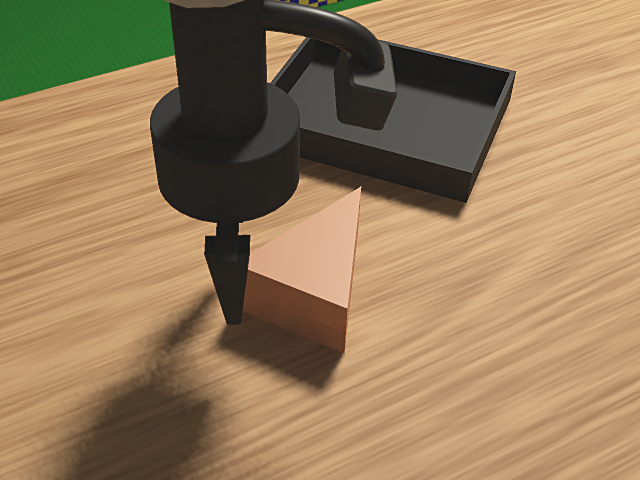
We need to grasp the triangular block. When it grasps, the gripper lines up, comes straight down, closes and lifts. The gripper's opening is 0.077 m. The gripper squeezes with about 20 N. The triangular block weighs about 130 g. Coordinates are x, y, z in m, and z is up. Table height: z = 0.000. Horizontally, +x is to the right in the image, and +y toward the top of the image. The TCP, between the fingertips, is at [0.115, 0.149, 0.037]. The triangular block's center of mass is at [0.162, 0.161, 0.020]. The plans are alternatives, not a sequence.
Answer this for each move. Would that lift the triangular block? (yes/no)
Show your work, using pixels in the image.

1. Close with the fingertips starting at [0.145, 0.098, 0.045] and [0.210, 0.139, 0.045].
Open fingertips: [283, 326] and [397, 272]
Their height above the table: 0.045 m
Way in: clear.
Between the pads: nothing. They close 0.004 m short of it.
Answer: no

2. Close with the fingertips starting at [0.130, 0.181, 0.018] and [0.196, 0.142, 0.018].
Open fingertips: [263, 252] and [371, 299]
Their height above the table: 0.018 m
Way in: clear.
The fingers overlap it by 0.022 m from their tips.
Width at the pads: 0.052 m
Once gripped, the pads press on it about 20° from head-on.
Weight: about 130 g
Center of mass: [314, 273], 0.002 m horizontally from the middle of where it's gripped
The pads can hold that.
Answer: yes

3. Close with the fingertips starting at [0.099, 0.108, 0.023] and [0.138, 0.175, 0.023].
Open fingertips: [203, 336] and [276, 254]
Their height above the table: 0.023 m
Way in: a finger hits the triangular block at [280, 235].
Answer: no

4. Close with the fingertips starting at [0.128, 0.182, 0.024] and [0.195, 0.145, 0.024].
Open fingertips: [259, 244] and [369, 288]
Their height above the table: 0.024 m
Way in: clear.
The fingers overlap it by 0.017 m from their tips.
Width at the pads: 0.051 m
Once gripped, the pads press on it about 20° from head-on.
Weight: about 130 g
Center of mass: [314, 273], 0.002 m horizontally from the middle of where it's gripped
The pads can hold that.
Answer: yes

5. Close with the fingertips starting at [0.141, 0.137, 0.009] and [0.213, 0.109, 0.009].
Open fingertips: [279, 315] and [400, 353]
Their height above the table: 0.009 m
Way in: a finger hits the triangular block at [280, 275].
Answer: no

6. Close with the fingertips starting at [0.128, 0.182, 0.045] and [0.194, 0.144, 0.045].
Open fingertips: [258, 219] and [370, 266]
Their height above the table: 0.045 m
Way in: clear.
Between the pads: nothing. They close 0.004 m short of it.
Answer: no
